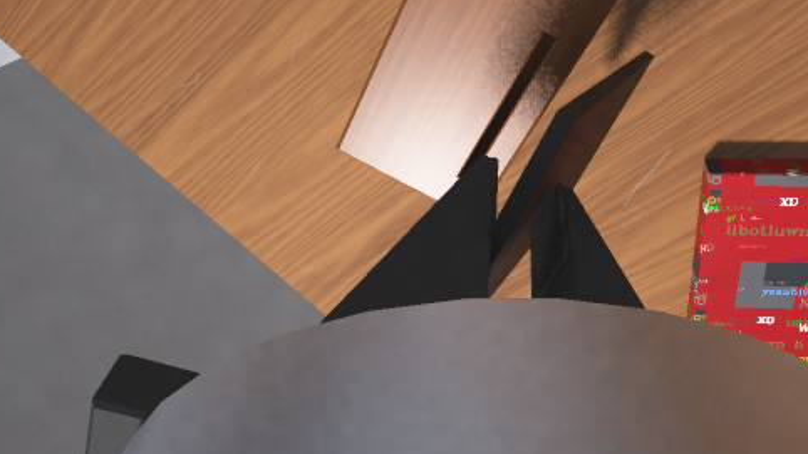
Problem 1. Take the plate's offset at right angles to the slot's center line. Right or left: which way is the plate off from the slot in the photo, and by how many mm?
Right, 29.9 mm
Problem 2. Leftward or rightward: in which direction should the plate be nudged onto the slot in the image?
Leftward
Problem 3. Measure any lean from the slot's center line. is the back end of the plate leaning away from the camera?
no
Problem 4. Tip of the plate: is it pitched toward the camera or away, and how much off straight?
Away, 12°
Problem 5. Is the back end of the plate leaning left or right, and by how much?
Left, 14°
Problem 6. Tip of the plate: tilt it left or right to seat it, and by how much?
Left by 14°
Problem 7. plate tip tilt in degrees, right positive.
14
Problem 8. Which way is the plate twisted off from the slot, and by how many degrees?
Counterclockwise, 4°
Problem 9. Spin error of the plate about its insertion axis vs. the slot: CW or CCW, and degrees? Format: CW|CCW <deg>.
CCW 4
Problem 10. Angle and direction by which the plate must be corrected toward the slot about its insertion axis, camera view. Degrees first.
4° clockwise
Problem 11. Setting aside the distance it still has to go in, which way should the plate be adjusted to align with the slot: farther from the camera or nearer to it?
Nearer
